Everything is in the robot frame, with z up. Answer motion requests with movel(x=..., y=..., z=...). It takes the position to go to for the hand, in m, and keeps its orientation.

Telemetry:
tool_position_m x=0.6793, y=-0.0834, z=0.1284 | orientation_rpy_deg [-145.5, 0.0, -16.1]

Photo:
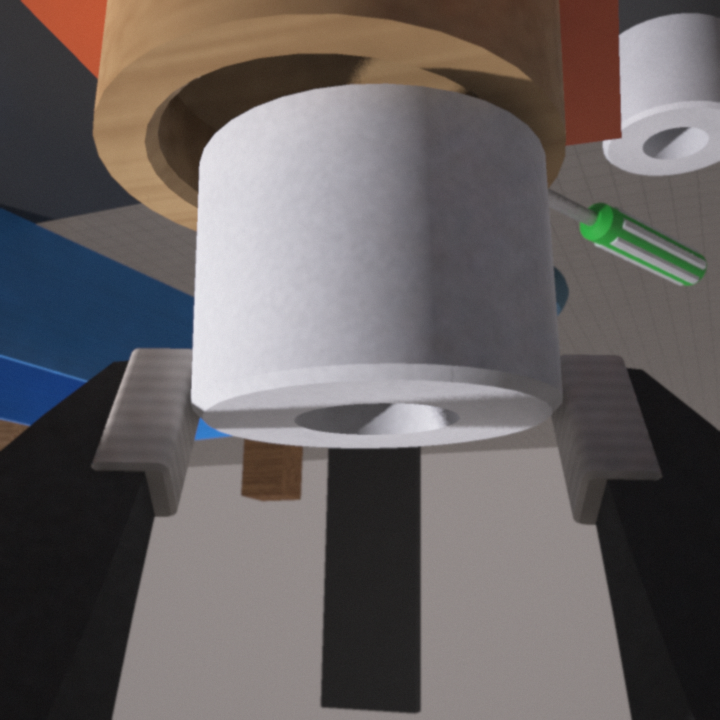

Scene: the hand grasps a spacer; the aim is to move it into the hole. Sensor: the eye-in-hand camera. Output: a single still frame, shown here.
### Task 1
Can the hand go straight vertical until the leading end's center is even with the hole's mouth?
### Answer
movel(x=0.6793, y=-0.0834, z=0.1262)
